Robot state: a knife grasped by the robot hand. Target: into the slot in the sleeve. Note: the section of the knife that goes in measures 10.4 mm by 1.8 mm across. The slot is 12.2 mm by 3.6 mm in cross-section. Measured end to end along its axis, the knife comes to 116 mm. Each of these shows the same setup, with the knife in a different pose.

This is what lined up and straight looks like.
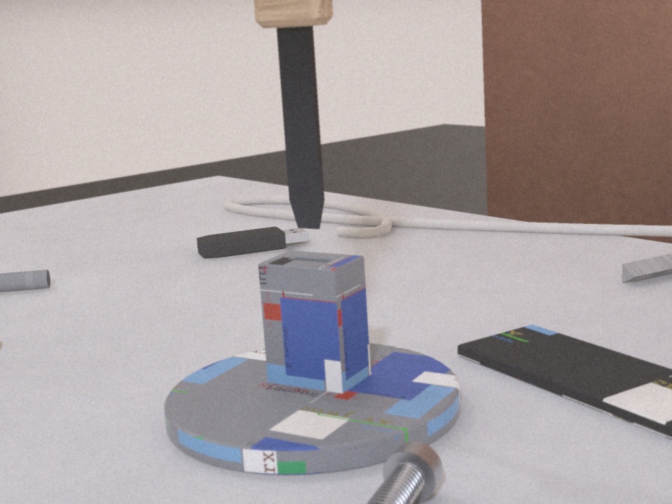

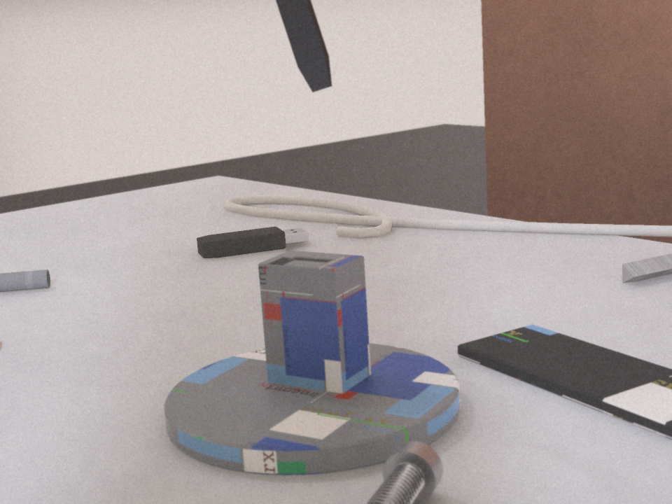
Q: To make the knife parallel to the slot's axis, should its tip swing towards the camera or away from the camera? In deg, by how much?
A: away, 4 degrees
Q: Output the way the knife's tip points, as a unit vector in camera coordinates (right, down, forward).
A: [0.31, 0.94, 0.16]

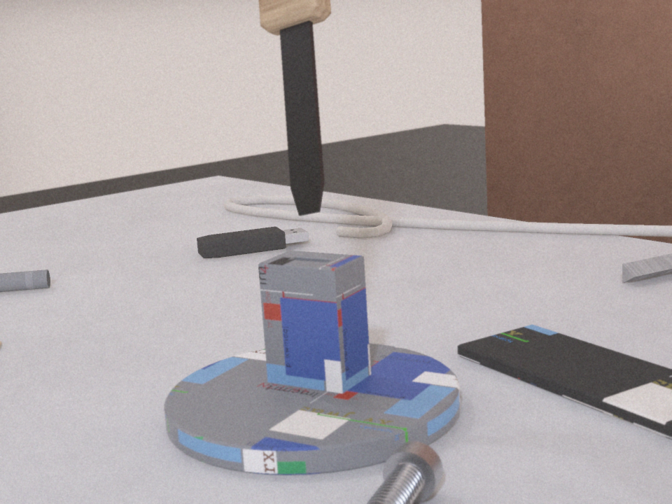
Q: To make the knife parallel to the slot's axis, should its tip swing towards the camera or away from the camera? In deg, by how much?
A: away, 22 degrees
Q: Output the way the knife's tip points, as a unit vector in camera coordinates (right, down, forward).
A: [0.07, 0.99, -0.15]

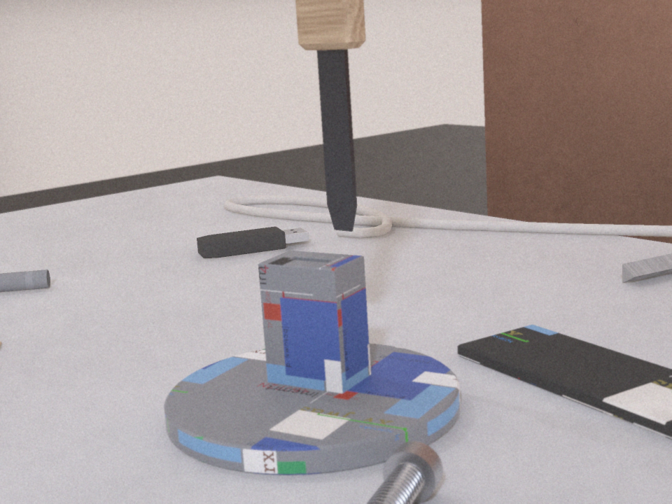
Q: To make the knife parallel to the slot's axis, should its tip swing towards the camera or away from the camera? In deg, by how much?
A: 0 degrees
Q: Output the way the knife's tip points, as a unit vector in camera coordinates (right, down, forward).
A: [0.06, 0.97, 0.23]

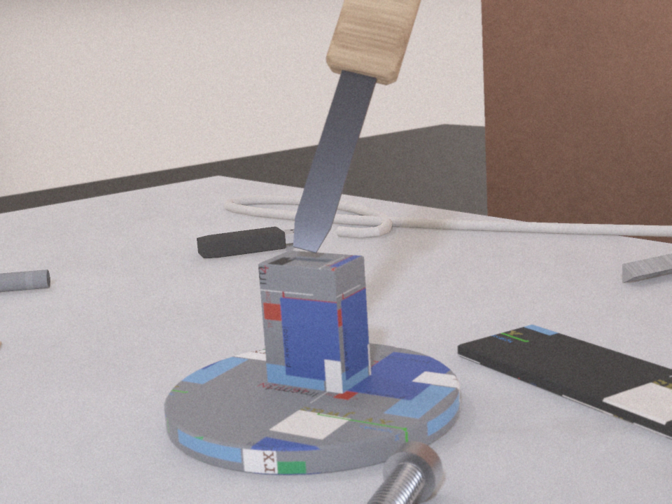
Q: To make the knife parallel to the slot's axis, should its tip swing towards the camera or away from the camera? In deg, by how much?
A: away, 28 degrees
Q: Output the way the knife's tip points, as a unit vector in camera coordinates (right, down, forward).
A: [-0.28, 0.93, -0.25]

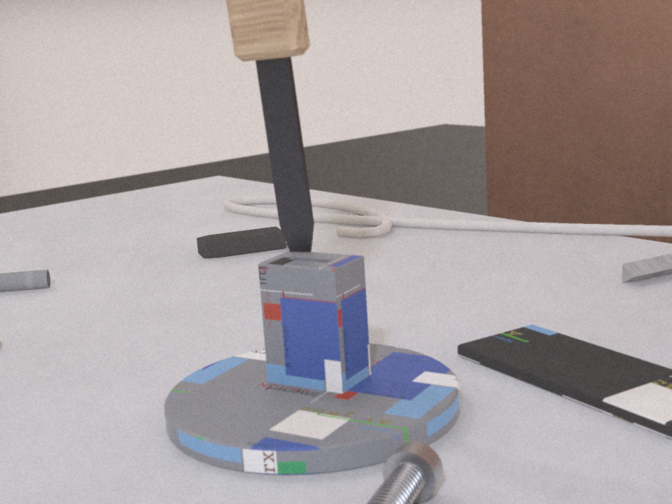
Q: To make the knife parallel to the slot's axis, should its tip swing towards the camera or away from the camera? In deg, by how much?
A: towards, 1 degree
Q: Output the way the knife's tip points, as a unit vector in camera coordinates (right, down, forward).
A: [0.13, 0.96, 0.24]

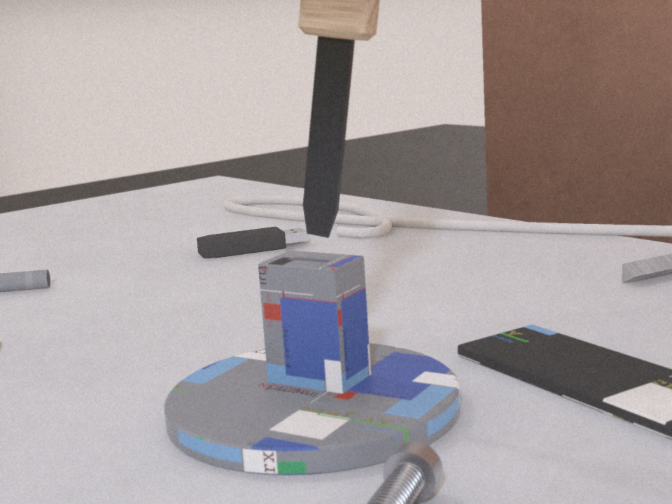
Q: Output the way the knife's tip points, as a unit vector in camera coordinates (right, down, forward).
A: [-0.09, 0.97, 0.22]
